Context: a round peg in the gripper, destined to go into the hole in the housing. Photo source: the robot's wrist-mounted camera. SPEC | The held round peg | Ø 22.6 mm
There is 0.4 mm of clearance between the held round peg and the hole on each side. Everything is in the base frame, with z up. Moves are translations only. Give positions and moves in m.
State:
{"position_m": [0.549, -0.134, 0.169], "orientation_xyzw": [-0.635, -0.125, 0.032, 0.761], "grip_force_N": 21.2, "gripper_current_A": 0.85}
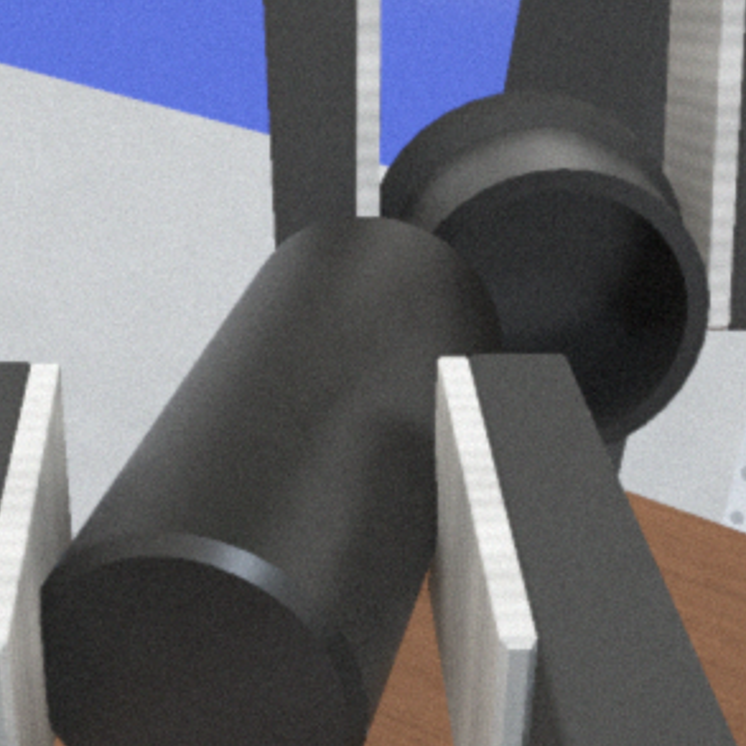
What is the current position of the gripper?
[0.549, -0.134, 0.169]
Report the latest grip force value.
21.2 N
